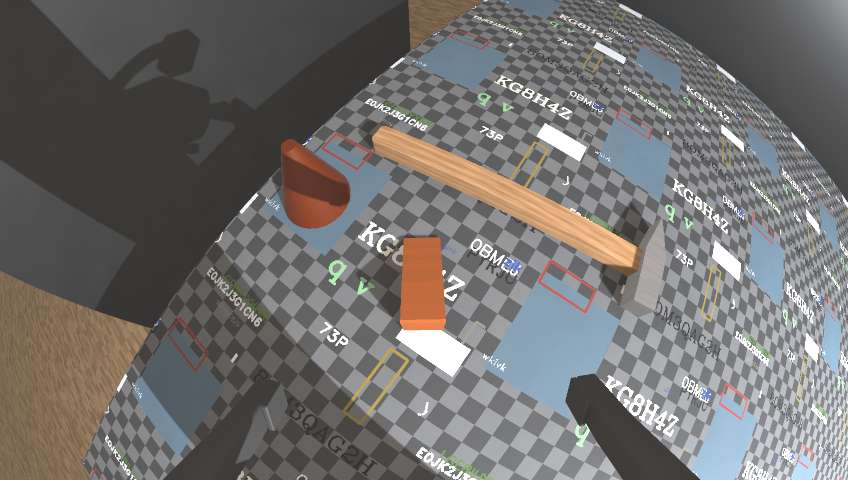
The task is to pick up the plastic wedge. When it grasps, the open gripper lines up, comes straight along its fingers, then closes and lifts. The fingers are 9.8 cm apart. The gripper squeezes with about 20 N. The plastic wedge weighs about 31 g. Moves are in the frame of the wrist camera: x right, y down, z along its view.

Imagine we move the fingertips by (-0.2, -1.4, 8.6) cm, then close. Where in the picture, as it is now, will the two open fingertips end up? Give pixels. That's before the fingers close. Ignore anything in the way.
(337, 308) and (505, 306)

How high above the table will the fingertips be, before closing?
4.1 cm

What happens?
The fingers miss it, and close on air.

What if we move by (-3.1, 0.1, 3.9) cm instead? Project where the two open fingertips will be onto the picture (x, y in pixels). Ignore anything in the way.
(259, 353) and (467, 360)

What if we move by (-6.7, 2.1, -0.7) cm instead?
(153, 415) and (373, 459)

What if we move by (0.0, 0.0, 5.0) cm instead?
(324, 350) and (526, 347)

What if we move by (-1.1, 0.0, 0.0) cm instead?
(258, 389) and (538, 393)
